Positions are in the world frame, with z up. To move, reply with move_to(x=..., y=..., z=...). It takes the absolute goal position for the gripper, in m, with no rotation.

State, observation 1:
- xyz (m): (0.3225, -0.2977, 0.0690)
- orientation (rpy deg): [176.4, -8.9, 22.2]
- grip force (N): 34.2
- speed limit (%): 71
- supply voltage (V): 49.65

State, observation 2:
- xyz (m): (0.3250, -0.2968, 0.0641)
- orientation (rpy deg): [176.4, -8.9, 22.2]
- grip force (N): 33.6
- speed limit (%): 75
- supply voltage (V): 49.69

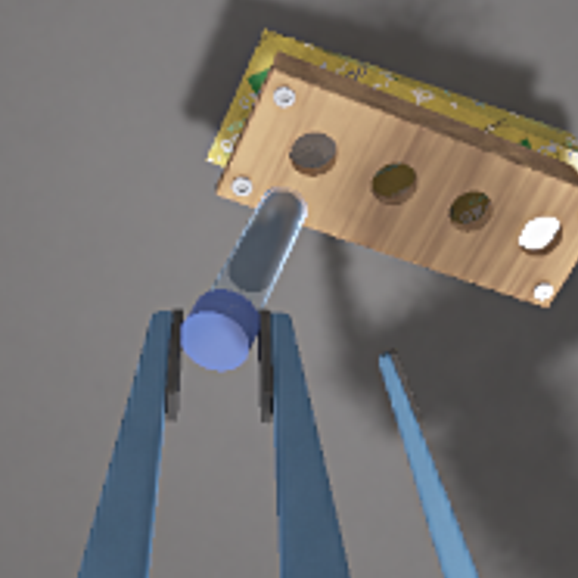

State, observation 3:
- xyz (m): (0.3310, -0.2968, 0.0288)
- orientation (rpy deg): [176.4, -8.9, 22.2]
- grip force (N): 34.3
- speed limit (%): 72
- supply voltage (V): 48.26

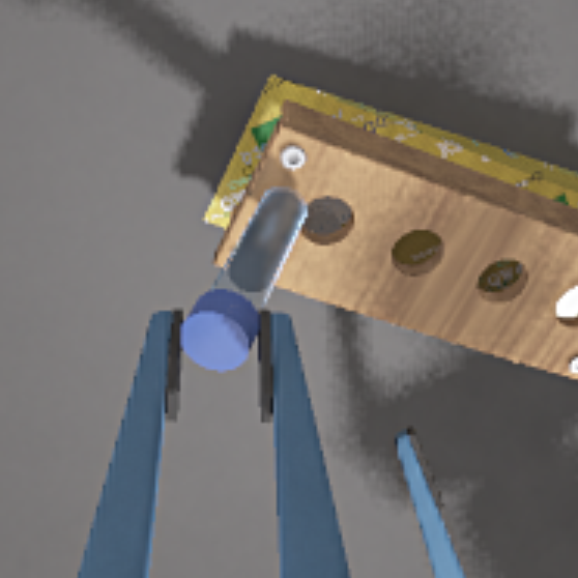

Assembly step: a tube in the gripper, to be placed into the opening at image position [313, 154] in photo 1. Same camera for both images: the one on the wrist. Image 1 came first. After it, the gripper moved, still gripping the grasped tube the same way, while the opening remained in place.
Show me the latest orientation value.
[176.4, -8.9, 22.2]

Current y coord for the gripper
-0.2968 m

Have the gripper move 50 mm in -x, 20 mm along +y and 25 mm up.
move_to(x=0.2810, y=-0.2768, z=0.0538)
